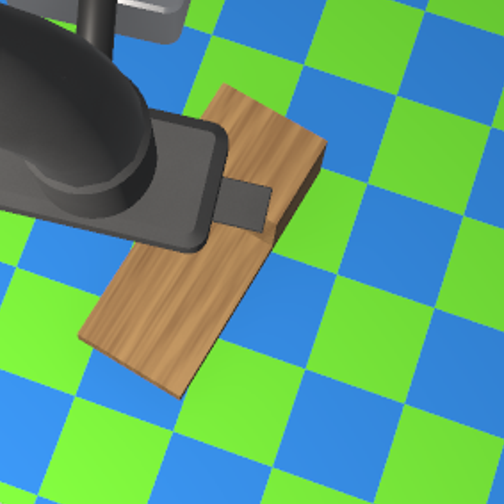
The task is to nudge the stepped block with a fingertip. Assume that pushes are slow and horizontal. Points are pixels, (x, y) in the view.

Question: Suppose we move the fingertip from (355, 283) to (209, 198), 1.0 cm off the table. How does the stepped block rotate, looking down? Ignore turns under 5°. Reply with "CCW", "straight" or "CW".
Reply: straight
